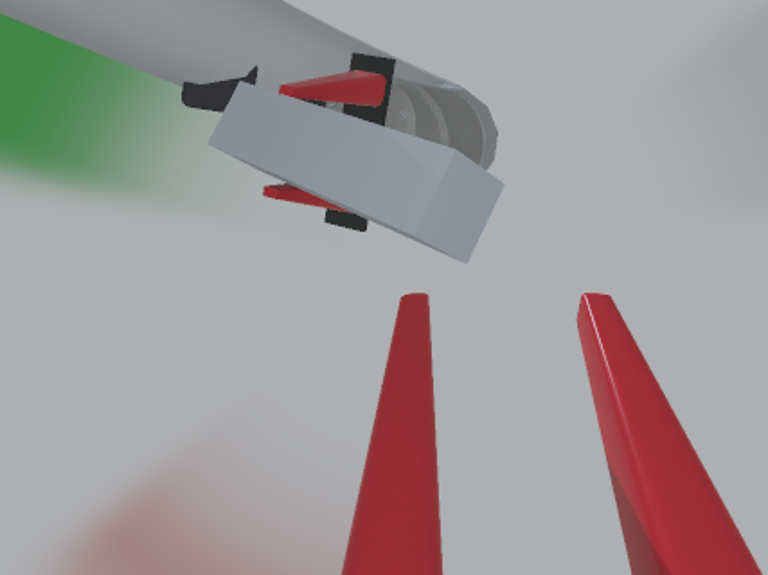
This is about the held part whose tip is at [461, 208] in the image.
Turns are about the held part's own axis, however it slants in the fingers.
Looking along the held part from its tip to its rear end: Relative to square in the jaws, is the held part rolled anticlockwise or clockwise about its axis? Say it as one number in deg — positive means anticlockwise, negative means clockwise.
-20
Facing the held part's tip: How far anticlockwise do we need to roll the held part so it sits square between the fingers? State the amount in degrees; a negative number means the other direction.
20
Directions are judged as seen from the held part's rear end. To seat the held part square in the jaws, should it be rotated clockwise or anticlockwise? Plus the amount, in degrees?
20° clockwise
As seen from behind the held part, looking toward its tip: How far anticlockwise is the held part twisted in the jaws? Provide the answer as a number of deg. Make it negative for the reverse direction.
20
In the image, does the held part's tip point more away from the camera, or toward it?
Toward
